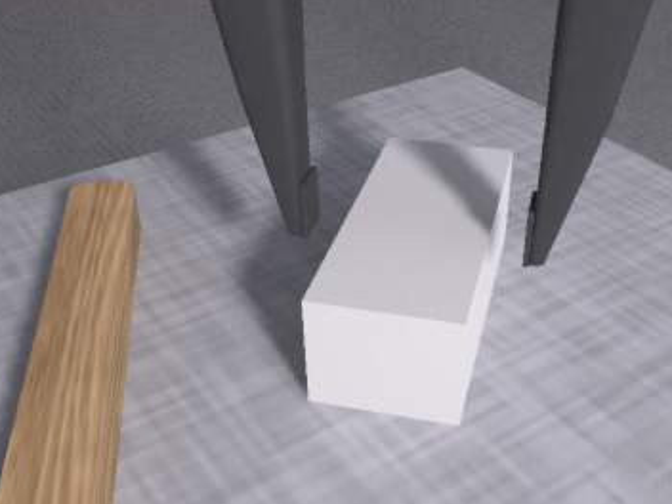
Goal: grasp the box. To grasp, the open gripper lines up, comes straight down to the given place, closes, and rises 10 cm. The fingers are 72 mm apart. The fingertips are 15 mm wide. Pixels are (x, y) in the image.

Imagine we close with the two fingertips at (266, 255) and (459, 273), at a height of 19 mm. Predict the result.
A finger hits the box on the way in.
